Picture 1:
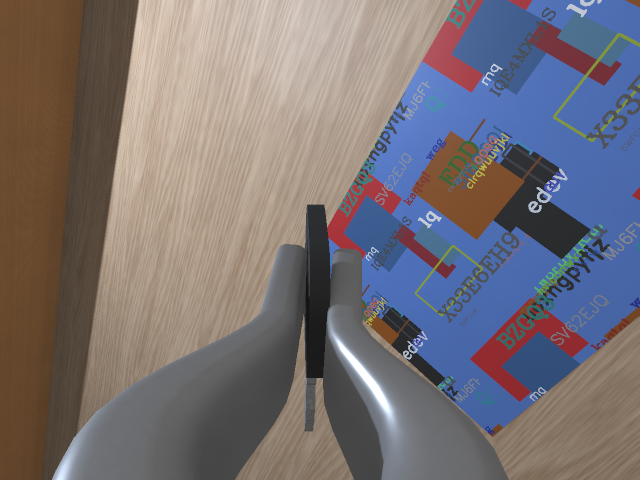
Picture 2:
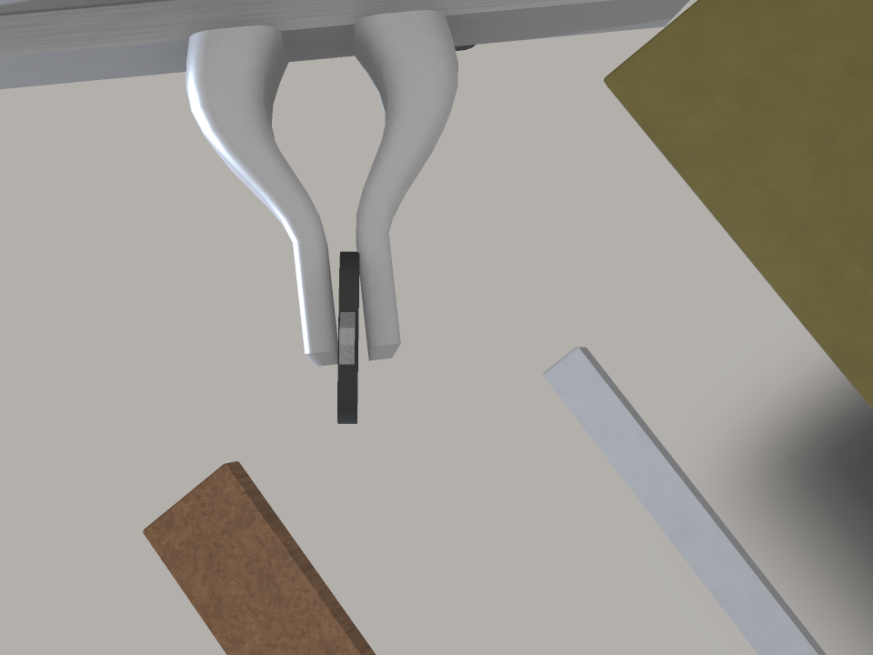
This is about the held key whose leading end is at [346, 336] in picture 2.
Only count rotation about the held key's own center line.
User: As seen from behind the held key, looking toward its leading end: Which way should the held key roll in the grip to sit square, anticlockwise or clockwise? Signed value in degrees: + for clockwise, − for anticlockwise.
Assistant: 7
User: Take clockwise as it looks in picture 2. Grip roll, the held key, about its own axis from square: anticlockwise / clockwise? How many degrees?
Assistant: 7 degrees clockwise
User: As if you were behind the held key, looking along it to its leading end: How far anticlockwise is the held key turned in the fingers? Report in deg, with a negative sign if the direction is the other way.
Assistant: 7
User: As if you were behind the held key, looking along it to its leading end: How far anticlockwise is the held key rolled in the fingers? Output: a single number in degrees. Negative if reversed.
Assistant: 7
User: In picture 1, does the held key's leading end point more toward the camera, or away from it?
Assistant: away
